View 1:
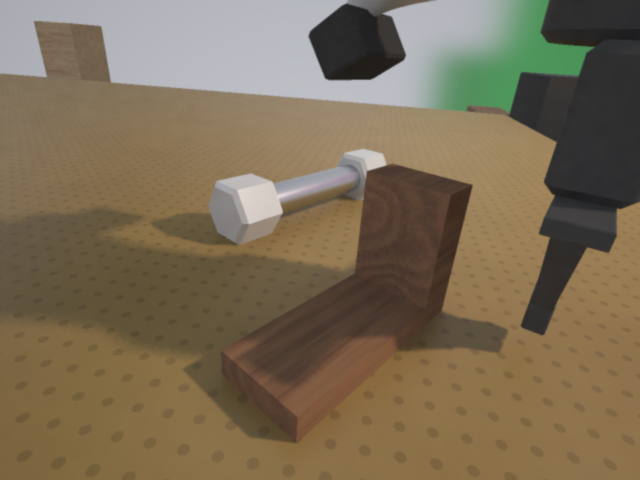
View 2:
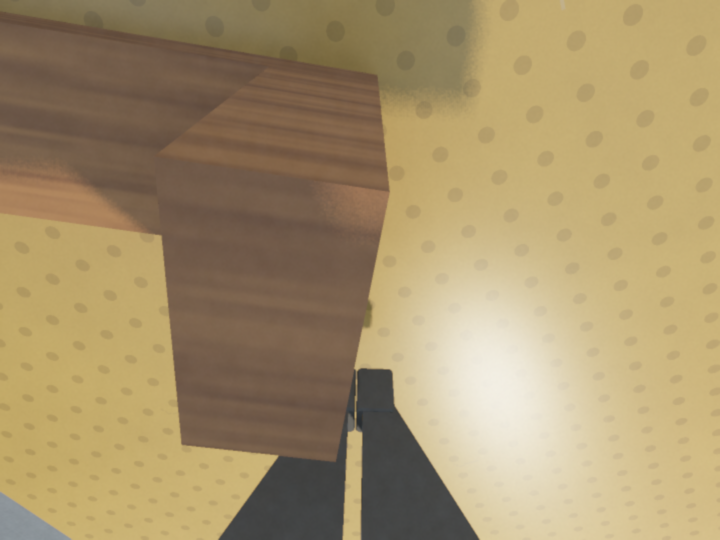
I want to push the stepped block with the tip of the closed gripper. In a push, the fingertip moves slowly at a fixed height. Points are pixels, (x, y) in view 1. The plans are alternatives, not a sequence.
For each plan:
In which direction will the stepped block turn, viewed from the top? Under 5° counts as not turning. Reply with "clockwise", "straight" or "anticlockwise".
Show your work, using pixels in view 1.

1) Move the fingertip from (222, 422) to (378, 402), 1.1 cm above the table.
Center of mass: (377, 280)
Looking along the push, its line passes 5.9 cm right of the center of mass.
Pushing on the right turns it counterclockwise.
Answer: anticlockwise

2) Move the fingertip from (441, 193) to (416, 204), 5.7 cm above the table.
Center of mass: (377, 280)
The line of the push goes through the center of mass.
That leaves almost no lever to turn it.
Answer: straight

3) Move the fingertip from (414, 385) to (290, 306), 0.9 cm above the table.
Center of mass: (377, 280)
Looking along the push, its line passes 3.1 cm left of the center of mass.
Pushing on the left turns it clockwise.
Answer: clockwise

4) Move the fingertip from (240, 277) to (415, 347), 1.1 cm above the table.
Center of mass: (377, 280)
Looking along the push, its line passes 2.0 cm right of the center of mass.
Pushing on the right turns it counterclockwise.
Answer: anticlockwise

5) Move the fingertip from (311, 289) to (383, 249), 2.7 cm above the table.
Center of mass: (377, 280)
Looking along the push, its line passes 1.4 cm left of the center of mass.
Pushing on the left turns it clockwise.
Answer: clockwise

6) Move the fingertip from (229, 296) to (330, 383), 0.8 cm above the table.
Center of mass: (377, 280)
Looking along the push, its line passes 5.1 cm right of the center of mass.
Pushing on the right turns it counterclockwise.
Answer: anticlockwise

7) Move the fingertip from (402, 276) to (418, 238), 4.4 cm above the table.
Center of mass: (377, 280)
Looking along the push, its line passes 1.4 cm right of the center of mass.
Pushing on the right turns it counterclockwise.
Answer: anticlockwise

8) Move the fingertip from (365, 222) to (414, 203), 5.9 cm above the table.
Center of mass: (377, 280)
The line of the push goes through the center of mass.
That leaves almost no lever to turn it.
Answer: straight
